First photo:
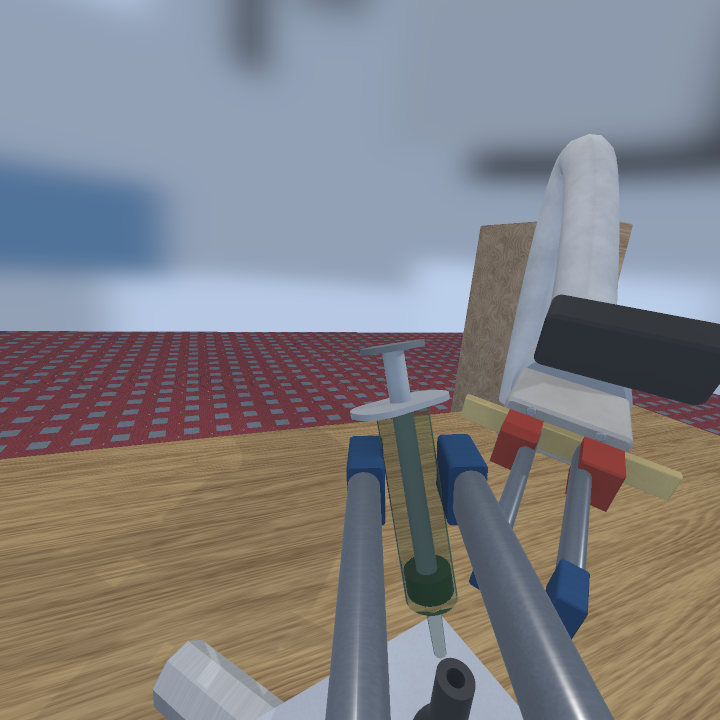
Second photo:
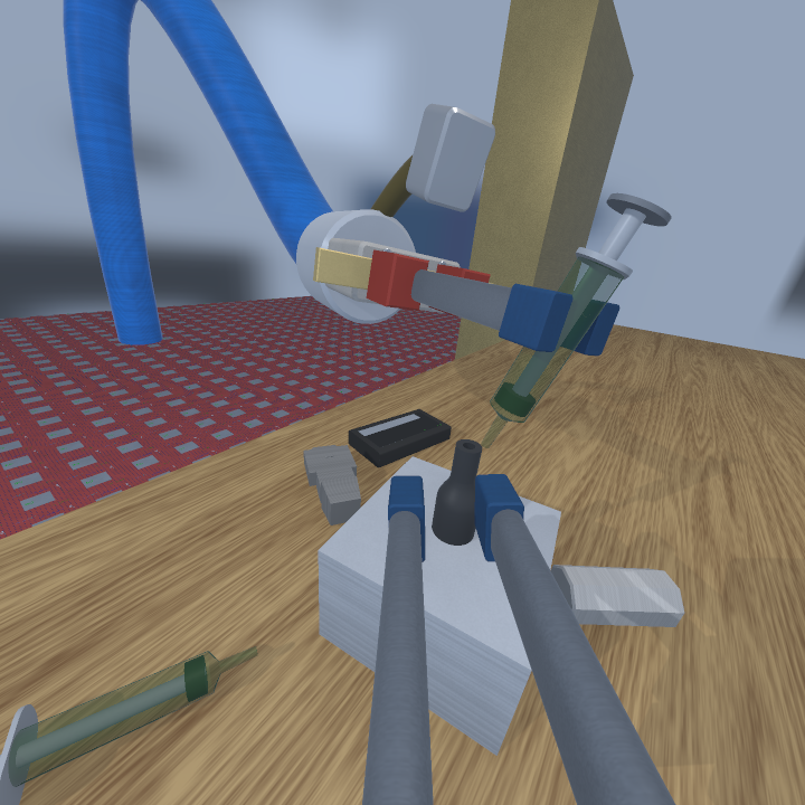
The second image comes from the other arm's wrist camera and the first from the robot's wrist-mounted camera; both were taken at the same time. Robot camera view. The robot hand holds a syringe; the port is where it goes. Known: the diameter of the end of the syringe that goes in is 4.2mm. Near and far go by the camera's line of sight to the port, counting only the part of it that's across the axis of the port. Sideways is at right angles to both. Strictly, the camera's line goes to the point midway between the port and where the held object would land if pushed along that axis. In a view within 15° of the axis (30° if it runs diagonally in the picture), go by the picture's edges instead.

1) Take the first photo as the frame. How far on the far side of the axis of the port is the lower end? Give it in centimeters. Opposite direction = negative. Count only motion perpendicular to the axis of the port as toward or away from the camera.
0.29

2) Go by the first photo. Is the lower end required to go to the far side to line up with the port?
no

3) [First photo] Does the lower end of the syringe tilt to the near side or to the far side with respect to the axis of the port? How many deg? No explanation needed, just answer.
near side, 5°

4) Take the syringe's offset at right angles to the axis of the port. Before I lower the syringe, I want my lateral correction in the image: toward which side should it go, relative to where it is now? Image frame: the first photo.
The right.

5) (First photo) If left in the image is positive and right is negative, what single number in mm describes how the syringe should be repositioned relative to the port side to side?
-5.0 mm

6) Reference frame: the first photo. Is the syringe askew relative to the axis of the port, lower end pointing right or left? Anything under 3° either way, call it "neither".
right

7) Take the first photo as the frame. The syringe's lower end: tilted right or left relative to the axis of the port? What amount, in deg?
right, 18°
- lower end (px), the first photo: (440, 652)
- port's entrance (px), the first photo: (455, 677)
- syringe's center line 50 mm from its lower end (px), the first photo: (412, 475)
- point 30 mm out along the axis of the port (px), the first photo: (474, 585)
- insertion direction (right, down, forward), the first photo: [-0.08, 0.96, 0.26]
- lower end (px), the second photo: (484, 445)
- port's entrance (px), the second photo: (469, 445)
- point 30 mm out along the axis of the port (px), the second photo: (483, 372)
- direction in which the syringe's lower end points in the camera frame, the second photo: [-0.39, 0.81, 0.43]
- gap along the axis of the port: 0.21 cm
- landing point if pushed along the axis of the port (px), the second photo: (483, 450)
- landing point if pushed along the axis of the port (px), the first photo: (439, 658)

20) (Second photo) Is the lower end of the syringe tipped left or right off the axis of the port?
left
